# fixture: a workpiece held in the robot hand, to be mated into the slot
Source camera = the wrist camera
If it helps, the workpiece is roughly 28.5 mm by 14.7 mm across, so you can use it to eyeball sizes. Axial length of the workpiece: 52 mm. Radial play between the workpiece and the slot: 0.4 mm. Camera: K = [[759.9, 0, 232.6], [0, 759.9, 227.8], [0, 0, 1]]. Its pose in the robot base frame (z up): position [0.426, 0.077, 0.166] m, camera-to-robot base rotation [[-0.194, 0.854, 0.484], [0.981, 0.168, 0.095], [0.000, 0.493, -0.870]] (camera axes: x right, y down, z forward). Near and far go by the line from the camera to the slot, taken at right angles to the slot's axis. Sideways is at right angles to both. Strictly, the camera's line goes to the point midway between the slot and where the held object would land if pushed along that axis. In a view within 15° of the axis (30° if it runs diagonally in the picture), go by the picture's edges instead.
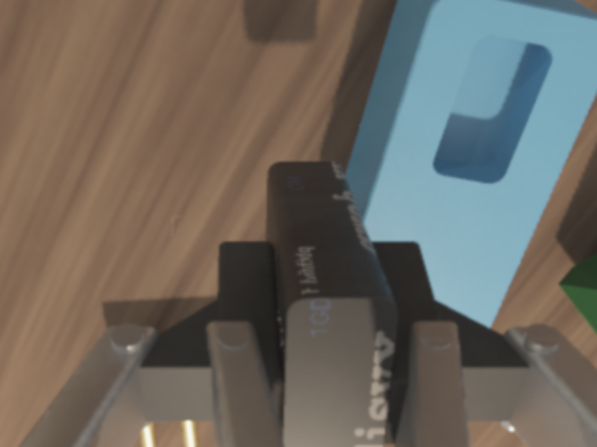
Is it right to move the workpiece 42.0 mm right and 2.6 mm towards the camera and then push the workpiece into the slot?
Not yet. Swing the workpiece's rear end 2° left and 4° away from the camera, pivoting on its tip. Roll it 11° clockwise, as seen from its rear end. Then make that move, and slide it straight in.

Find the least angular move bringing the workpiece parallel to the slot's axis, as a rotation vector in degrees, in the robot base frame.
[0, 4, 0]

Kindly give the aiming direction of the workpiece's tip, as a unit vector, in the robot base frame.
[0.08, 0.00, -1.00]

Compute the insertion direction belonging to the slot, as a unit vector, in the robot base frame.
[0.00, 0.00, -1.00]

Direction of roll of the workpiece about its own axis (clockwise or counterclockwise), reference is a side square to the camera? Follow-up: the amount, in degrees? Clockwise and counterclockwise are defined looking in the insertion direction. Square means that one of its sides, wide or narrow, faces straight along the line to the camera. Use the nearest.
13° clockwise

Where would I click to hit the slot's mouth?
[490, 113]

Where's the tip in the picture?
[302, 228]

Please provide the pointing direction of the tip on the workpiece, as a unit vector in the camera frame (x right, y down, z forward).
[-0.01, -0.43, 0.90]

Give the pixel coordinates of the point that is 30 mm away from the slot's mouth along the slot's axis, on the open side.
[545, 180]

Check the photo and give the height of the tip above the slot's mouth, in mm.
8.3

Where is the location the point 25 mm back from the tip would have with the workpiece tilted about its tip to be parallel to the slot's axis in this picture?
[314, 300]

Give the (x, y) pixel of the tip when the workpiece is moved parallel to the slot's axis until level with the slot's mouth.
[299, 208]

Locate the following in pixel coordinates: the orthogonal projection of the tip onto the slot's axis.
[503, 129]
